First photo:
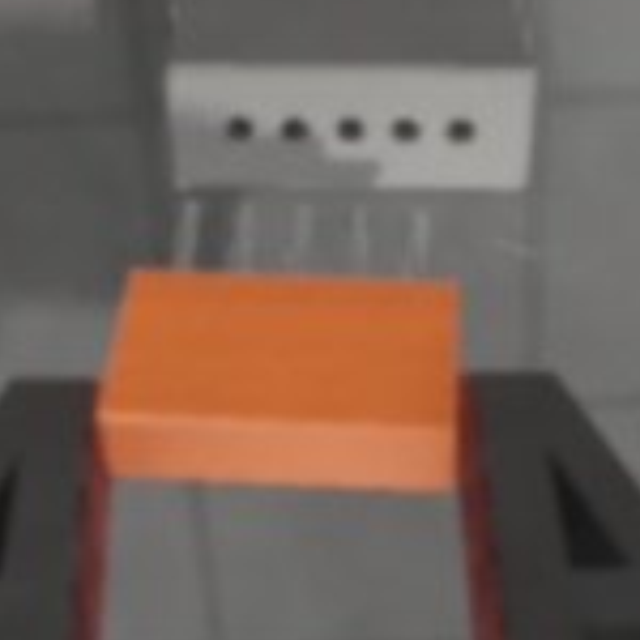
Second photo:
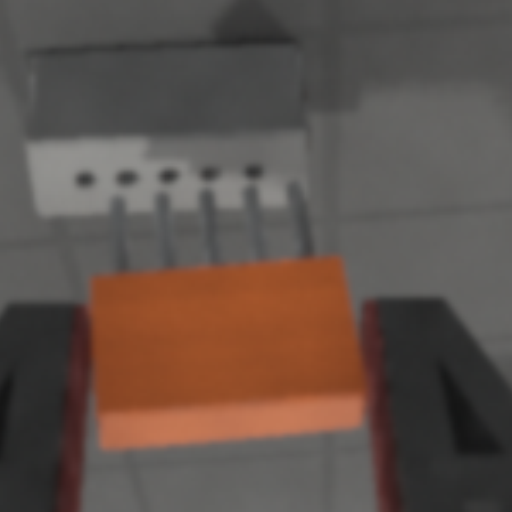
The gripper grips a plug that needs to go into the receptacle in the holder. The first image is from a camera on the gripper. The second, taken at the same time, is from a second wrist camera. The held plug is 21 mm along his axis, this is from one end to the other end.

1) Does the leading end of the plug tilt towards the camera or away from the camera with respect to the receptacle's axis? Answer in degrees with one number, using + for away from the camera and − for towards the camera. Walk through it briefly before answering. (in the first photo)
If it were straight, the plug would be seen about 36° from end-on
It's seen about 37° from end-on
Its rear end leans 37 - 36 = 1° away from the camera, so its leading end points towards the camera
Answer: -1

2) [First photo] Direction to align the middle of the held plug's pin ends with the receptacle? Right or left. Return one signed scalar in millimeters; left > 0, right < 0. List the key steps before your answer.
Leading end at (303, 212), receptacle at (349, 131)
Gap along the axis ≈ 4.7 mm
Pushed straight in, it lands at (304, 169)
Its miss has a component of 44.7 px left
Scale that way ≈ 15.64 px/mm
Offset = 44.7 / 15.64 = 2.9 mm
Answer: -2.9

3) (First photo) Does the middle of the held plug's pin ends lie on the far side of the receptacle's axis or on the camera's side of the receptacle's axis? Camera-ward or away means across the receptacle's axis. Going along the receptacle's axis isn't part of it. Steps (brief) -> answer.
The first photo: leading end at (303, 212), receptacle at (349, 131)
The second photo: leading end at (205, 194), receptacle at (169, 177)
Let g be the gap along the axis, d the offset away from the first photo's camera, and s the offset to the right in the first photo
s ≈ -2.9 mm
In the first photo it looks 5.0 mm out along the axis: 0.55 g + 0.83 d + 0.02 s = 5.0
In the second photo it looks 1.4 mm out along the axis: 0.74 g - 0.68 d + 0.01 s = 1.4
Solving: g = 4.7 mm, d = 3.0 mm
Answer: far side

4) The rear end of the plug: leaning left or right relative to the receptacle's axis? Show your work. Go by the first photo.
Leading end at (303, 212)
20 mm back along its center line: (278, 439)
If it were straight, that would be at (296, 439)
The difference has a component of 18.1 px left
At about 19.1 px/mm, that's 18.1 / 19.1 = 0.9 mm
Its rear end leans asin(0.9 / 20) = 3° that way, so its leading end points right
Answer: left

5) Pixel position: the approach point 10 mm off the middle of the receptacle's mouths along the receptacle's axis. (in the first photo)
(350, 226)

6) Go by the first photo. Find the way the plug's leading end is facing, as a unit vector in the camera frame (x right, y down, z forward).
[0.07, -0.61, 0.79]

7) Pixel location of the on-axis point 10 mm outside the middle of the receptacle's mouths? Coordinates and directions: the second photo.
(172, 271)

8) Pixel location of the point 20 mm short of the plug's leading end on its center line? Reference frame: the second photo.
(231, 409)

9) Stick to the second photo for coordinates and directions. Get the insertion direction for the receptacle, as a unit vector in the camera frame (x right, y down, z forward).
[-0.06, -0.75, 0.66]

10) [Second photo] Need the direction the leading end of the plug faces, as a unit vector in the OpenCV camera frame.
[-0.10, -0.75, 0.65]

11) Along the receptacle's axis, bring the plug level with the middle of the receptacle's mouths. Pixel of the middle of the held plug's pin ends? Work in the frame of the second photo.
(203, 151)

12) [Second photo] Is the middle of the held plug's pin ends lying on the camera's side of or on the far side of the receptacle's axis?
camera's side

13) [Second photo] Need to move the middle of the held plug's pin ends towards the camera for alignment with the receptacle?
no
